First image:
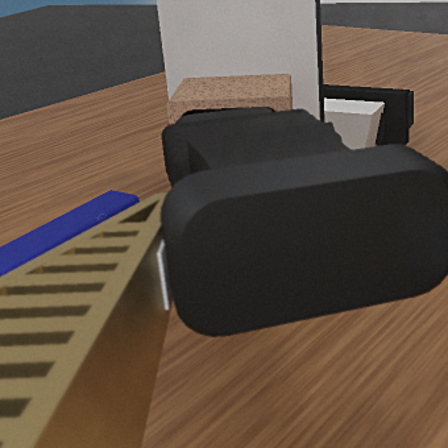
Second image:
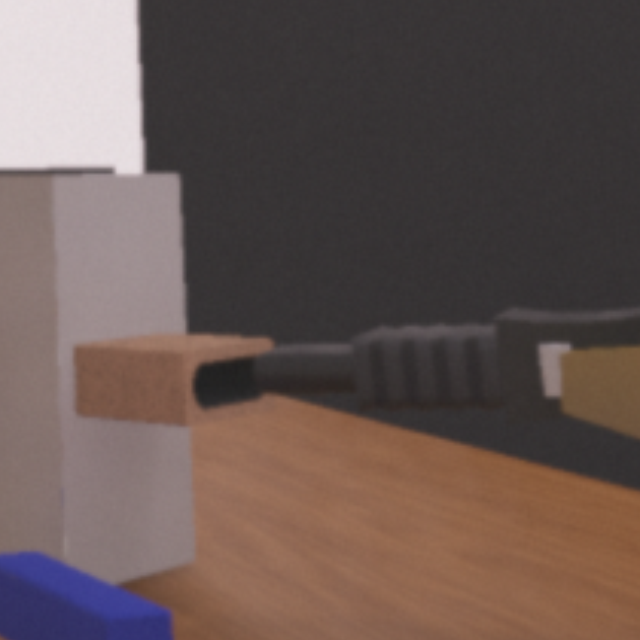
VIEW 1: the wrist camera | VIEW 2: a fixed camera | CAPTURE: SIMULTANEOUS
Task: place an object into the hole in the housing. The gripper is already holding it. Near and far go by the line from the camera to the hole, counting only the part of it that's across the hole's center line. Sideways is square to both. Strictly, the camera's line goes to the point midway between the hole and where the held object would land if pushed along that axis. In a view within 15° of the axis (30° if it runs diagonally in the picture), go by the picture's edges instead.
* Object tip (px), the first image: (224, 124)
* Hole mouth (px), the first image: (229, 124)
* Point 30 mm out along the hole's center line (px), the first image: (218, 158)
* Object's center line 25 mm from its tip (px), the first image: (242, 146)
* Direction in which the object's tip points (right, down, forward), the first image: [-0.30, -0.29, 0.91]
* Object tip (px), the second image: (270, 369)
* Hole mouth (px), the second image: (230, 381)
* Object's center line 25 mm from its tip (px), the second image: (386, 367)
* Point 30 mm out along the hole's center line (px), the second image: (354, 390)
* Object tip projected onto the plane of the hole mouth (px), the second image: (229, 366)
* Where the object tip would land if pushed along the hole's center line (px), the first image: (228, 114)
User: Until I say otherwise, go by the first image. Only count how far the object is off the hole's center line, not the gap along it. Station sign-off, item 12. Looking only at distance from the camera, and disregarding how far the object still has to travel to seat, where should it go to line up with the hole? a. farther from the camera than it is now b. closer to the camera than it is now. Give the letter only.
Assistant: a
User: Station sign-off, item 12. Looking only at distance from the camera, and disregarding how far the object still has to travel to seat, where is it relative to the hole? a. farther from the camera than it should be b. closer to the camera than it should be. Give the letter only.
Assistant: b
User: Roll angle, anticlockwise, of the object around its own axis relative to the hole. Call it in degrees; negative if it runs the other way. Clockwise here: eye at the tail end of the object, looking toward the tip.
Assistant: 0
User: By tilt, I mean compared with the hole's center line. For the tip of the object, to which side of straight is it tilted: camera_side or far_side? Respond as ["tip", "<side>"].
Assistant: ["tip", "far_side"]
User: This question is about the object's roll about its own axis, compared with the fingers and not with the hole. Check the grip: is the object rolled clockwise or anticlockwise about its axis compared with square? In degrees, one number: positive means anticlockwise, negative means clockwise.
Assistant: 1
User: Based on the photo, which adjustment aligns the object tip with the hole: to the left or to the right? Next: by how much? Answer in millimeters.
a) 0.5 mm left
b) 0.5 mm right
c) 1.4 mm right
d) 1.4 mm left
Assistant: c
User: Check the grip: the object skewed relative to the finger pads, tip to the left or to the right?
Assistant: Left
